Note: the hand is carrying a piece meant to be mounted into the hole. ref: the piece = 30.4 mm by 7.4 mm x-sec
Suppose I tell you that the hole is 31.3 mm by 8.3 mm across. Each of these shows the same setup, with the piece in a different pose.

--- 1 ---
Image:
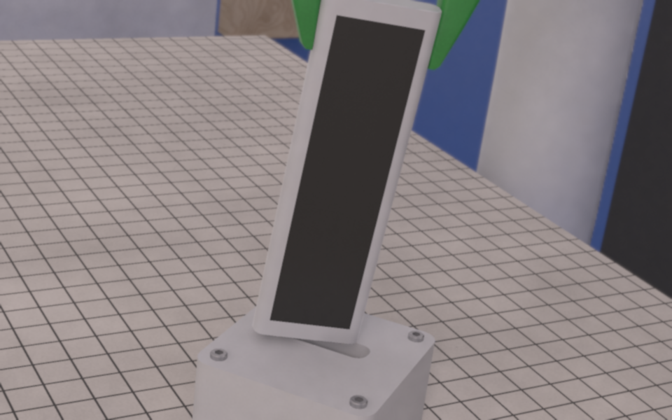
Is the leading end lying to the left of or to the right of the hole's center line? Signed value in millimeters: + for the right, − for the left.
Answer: -4
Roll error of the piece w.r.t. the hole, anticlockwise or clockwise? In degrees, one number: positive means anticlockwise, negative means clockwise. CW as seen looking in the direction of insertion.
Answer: +32

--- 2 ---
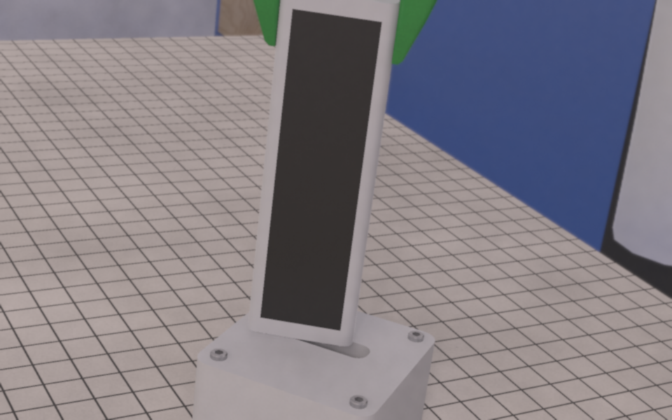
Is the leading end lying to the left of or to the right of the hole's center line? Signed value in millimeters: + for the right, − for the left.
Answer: -5
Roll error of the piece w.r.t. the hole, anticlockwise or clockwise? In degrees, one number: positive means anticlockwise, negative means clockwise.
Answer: +17

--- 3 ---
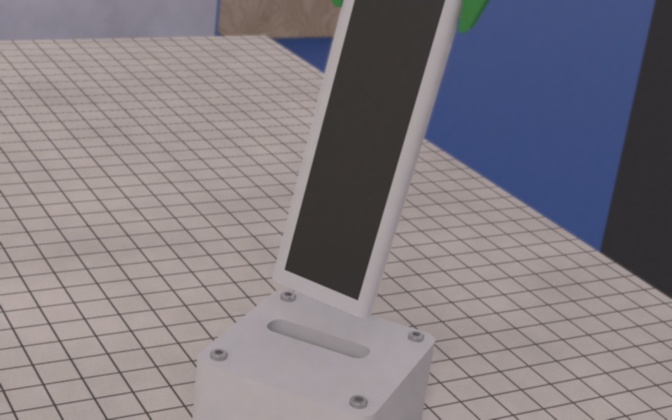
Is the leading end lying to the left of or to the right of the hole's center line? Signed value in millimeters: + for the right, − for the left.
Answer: -1
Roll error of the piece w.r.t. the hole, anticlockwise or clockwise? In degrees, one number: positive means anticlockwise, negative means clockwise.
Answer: +2

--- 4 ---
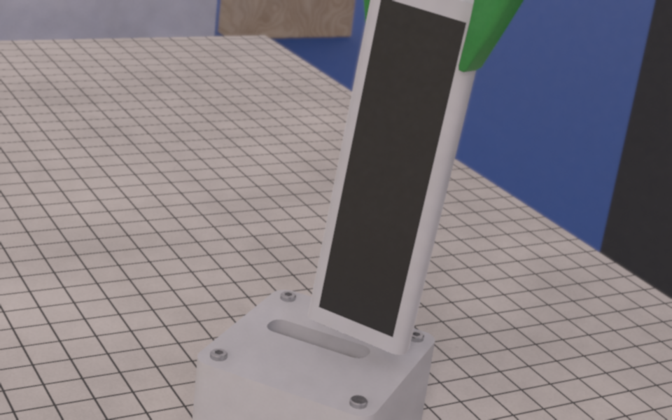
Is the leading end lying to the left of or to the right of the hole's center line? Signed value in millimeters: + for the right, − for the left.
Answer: +11
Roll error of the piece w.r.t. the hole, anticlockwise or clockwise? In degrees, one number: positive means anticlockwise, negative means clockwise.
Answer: -2

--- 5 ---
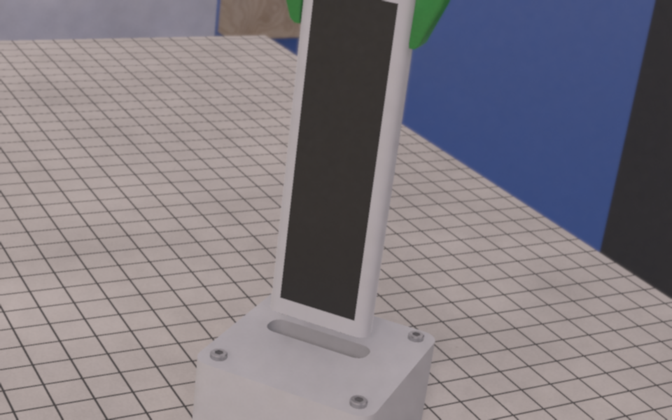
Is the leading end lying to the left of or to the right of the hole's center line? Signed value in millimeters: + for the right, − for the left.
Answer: 0
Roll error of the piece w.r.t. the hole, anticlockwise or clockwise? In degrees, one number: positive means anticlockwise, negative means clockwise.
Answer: 0

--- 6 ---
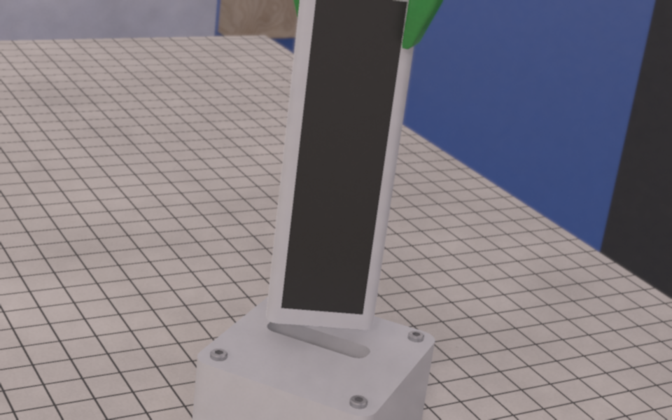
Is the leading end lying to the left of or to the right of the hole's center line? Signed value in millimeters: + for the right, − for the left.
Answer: 0
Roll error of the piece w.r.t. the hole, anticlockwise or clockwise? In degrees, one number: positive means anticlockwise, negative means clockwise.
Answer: +27

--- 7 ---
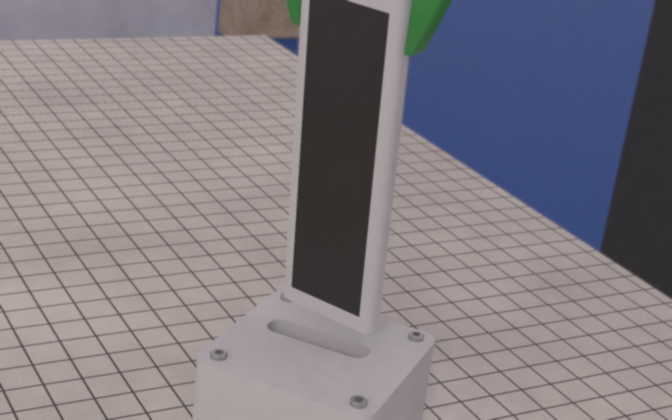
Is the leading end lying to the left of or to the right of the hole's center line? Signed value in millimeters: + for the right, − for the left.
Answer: +3
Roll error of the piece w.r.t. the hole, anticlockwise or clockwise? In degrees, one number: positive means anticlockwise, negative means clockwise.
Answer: -9

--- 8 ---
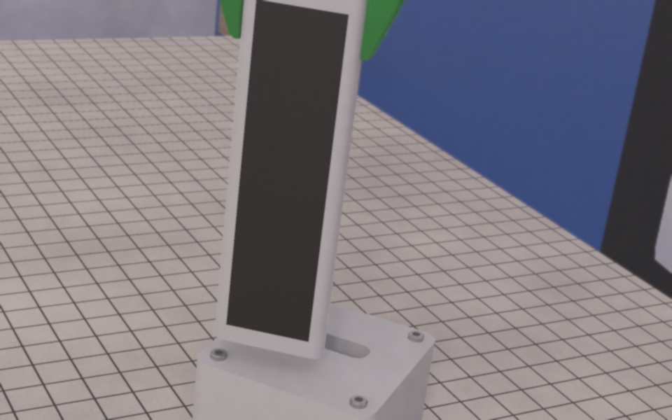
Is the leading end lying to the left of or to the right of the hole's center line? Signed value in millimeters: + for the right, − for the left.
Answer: -13
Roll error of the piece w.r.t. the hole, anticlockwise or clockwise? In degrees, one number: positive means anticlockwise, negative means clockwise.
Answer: +12
